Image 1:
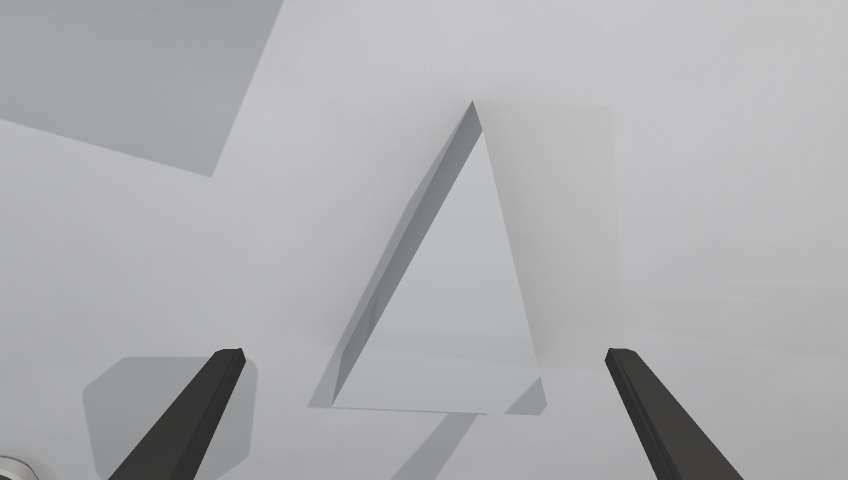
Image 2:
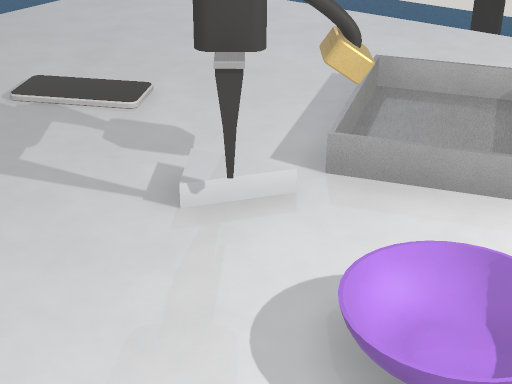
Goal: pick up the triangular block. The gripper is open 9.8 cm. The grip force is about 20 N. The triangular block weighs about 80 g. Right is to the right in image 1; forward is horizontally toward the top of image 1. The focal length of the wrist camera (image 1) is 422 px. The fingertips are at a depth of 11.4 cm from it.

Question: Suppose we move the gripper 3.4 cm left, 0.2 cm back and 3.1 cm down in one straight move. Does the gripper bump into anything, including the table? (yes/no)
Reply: yes

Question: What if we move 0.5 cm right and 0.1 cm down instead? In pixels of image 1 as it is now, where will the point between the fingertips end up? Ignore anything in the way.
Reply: [441, 351]

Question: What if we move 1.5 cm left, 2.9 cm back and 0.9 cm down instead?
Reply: [378, 392]

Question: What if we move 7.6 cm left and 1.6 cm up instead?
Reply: [107, 404]

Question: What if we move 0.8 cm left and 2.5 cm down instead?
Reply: [400, 293]

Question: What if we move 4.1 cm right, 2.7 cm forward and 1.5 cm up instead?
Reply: [624, 321]

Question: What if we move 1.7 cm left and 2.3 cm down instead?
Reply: [370, 297]

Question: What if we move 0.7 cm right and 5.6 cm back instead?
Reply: [444, 465]
